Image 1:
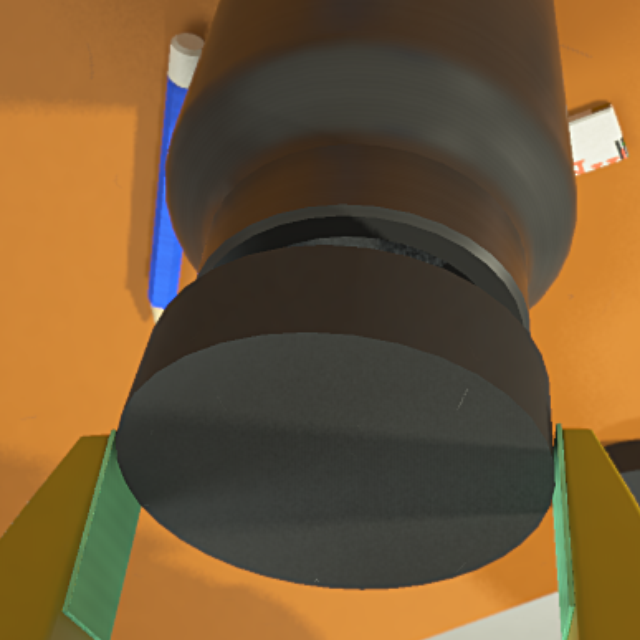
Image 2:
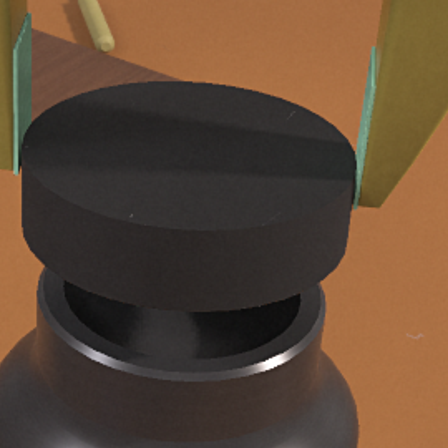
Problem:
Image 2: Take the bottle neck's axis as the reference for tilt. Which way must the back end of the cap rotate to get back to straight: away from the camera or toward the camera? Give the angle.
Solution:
Toward the camera, 3°

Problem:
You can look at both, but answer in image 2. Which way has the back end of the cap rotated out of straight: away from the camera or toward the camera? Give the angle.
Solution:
Away from the camera, 3°

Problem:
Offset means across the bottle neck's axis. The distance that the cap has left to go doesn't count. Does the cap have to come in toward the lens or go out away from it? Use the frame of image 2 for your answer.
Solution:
in

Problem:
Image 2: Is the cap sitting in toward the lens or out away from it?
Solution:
out
